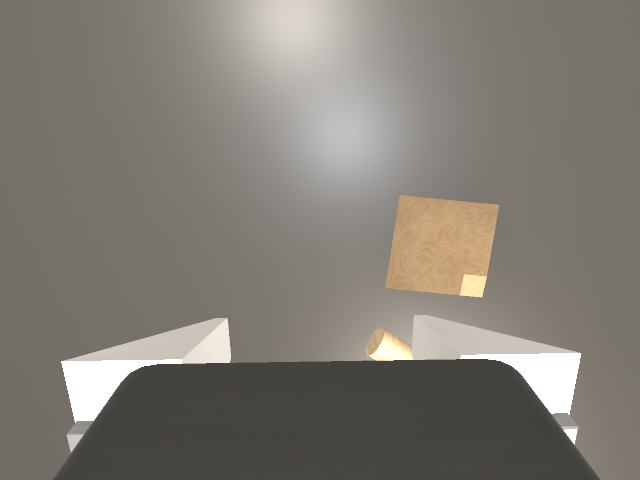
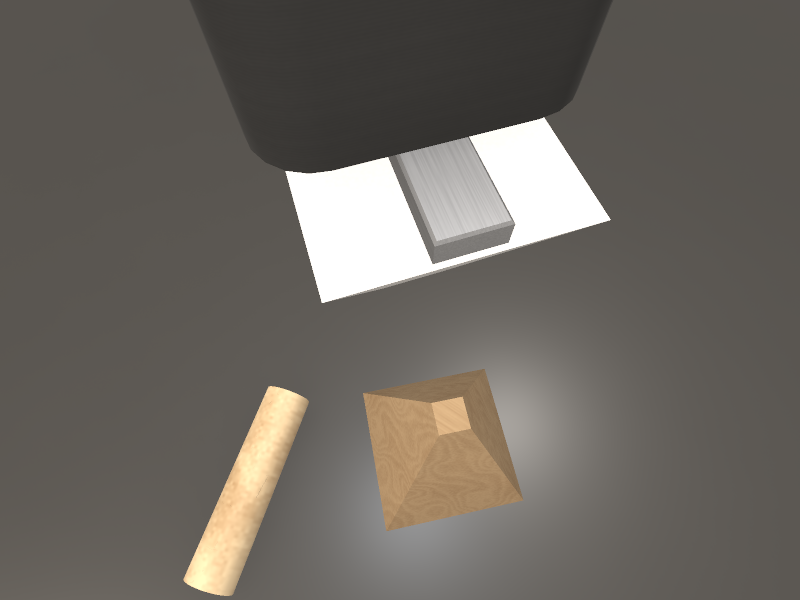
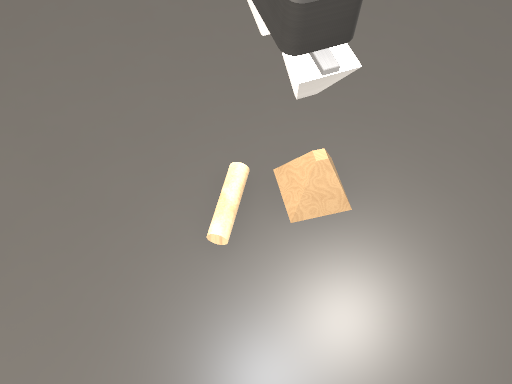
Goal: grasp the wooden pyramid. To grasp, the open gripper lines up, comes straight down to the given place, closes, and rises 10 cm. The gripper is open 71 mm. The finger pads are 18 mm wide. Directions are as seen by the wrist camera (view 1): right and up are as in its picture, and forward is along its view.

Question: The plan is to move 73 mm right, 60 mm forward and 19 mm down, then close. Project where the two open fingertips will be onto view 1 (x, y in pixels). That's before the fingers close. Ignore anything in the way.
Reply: (391, 347) and (526, 344)

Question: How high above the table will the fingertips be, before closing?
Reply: 44 mm

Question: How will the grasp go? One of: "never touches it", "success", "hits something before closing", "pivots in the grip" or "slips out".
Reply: never touches it
